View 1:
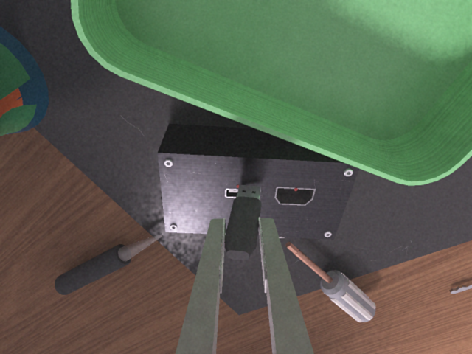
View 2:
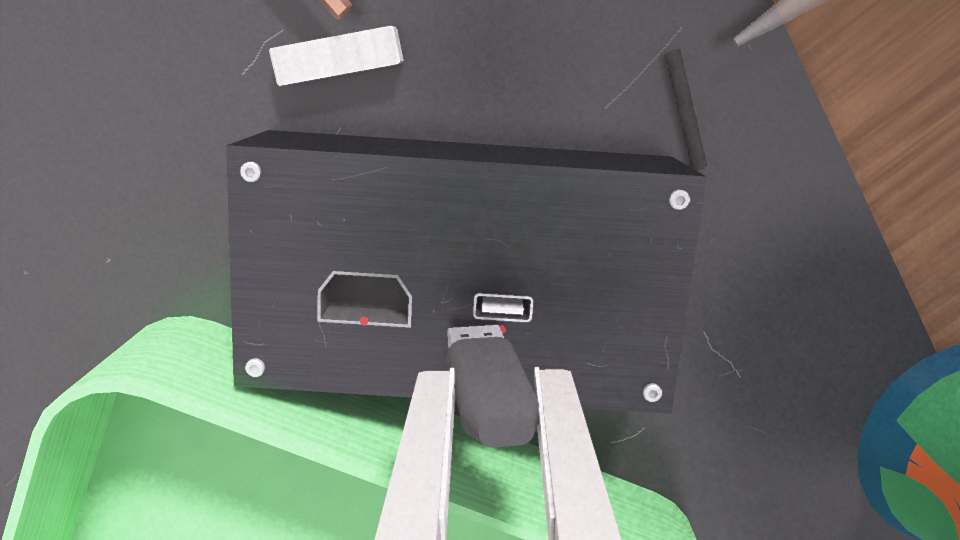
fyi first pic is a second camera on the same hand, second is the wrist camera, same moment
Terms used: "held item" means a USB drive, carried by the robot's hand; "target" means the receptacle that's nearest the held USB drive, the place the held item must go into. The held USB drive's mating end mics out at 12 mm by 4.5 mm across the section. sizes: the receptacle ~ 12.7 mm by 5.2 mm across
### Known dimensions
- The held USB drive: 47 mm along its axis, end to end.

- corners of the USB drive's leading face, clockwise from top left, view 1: [239, 184], [261, 186], [260, 192], [239, 190]
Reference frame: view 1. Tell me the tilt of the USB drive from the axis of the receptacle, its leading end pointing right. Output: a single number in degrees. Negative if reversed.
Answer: 8
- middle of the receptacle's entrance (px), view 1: [237, 193]
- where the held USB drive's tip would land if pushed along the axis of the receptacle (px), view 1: [249, 185]
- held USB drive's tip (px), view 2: [473, 335]
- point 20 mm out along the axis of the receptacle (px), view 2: [504, 339]
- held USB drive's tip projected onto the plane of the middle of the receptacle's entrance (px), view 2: [473, 331]
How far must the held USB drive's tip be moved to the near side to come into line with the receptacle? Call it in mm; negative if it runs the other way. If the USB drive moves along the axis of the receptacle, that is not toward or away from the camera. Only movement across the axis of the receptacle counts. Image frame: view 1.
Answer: -5.6
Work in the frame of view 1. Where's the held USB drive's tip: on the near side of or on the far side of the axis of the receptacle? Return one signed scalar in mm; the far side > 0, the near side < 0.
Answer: -5.6
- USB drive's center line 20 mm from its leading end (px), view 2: [485, 369]
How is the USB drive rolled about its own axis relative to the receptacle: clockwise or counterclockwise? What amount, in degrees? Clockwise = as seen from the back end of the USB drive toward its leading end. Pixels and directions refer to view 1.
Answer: 5° counterclockwise
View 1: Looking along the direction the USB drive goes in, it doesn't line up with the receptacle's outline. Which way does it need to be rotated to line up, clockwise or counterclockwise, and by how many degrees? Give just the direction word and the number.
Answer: clockwise 5
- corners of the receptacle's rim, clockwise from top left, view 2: [476, 295], [531, 299], [529, 320], [475, 316]
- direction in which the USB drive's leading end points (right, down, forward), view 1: [0.15, -0.58, 0.80]
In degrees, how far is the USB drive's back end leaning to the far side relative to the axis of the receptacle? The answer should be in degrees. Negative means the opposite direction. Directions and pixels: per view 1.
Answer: 0
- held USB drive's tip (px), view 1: [250, 188]
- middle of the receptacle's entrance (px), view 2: [503, 307]
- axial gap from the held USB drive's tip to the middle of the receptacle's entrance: 2.7 mm
